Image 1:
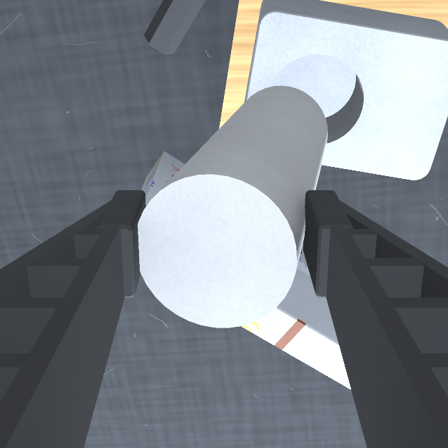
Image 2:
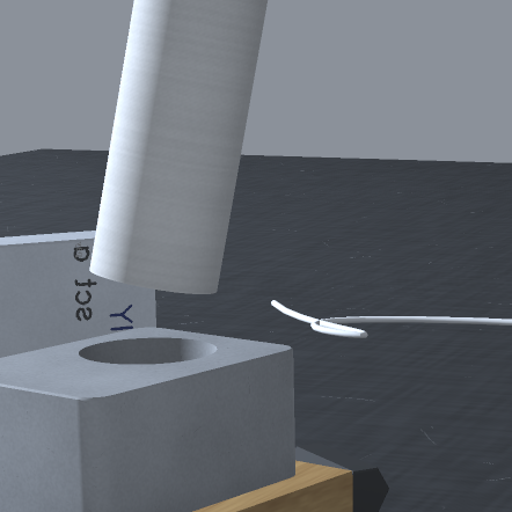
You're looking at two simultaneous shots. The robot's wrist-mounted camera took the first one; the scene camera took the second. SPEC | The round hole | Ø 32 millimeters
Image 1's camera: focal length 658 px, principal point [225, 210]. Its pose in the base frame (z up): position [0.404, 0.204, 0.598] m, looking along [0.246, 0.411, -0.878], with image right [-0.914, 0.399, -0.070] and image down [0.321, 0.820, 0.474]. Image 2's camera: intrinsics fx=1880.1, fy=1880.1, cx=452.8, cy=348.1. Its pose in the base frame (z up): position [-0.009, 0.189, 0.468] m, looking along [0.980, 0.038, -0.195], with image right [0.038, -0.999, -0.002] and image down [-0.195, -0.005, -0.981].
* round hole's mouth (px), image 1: [315, 101]
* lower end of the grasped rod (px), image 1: [280, 132]
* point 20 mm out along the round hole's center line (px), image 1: [319, 122]
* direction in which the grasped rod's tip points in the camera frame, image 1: [0.20, -0.33, 0.92]
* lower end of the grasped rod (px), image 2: [153, 280]
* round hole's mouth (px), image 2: [148, 350]
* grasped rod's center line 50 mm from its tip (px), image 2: [188, 72]
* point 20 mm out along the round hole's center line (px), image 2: [145, 265]
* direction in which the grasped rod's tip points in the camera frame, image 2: [-0.19, 0.97, 0.14]
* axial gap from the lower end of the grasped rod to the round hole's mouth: 14.5 mm
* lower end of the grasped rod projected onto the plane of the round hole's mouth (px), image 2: [155, 339]
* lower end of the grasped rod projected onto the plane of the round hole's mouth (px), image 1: [280, 117]

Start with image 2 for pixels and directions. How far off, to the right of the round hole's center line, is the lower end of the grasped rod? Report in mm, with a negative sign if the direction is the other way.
1.8

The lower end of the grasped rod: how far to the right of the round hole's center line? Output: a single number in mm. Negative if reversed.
1.8

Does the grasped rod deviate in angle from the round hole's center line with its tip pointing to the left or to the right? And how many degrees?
left, 11.3 degrees

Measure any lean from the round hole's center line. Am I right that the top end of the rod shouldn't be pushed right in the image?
Yes

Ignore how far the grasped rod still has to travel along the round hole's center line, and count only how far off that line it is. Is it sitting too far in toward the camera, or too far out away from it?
Too far out away from it

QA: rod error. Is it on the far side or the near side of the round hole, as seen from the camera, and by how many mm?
Far side, 13.1 mm

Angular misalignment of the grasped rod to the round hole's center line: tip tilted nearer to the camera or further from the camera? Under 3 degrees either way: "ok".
ok
